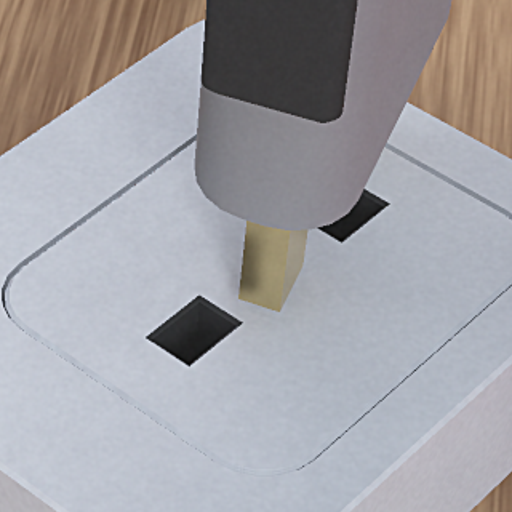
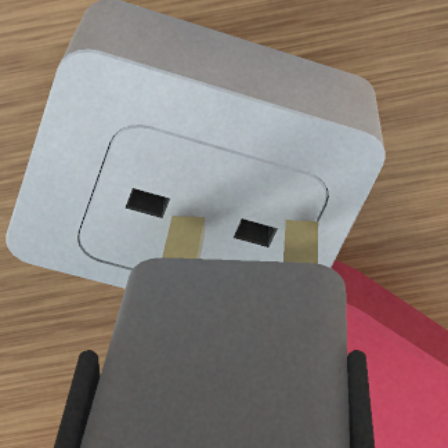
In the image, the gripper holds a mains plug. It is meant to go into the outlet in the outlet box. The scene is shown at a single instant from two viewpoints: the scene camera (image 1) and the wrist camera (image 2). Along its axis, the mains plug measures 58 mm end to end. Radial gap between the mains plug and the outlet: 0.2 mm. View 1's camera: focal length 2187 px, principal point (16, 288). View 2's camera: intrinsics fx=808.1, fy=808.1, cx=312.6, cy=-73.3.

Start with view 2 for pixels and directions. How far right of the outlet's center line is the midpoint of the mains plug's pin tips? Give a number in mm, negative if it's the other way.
9

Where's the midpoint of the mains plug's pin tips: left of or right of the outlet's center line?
right

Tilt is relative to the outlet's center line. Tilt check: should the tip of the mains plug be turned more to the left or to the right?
left

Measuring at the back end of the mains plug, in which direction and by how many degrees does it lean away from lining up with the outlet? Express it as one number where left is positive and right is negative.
+2°

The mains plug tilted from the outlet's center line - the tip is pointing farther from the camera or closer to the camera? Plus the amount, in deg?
closer, 1°

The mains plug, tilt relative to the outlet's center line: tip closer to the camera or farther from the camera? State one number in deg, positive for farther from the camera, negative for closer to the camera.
-1

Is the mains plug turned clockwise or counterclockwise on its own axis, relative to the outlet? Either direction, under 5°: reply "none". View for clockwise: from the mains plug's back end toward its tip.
counterclockwise

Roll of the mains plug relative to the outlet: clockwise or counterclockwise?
counterclockwise
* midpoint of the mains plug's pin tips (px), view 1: (310, 208)
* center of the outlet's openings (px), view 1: (271, 268)
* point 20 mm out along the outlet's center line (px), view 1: (290, 102)
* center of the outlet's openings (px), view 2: (202, 218)
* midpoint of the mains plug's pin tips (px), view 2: (245, 224)
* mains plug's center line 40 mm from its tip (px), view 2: (220, 421)
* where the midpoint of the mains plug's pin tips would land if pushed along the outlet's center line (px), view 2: (245, 221)
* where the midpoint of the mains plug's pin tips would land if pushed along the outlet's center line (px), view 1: (309, 214)
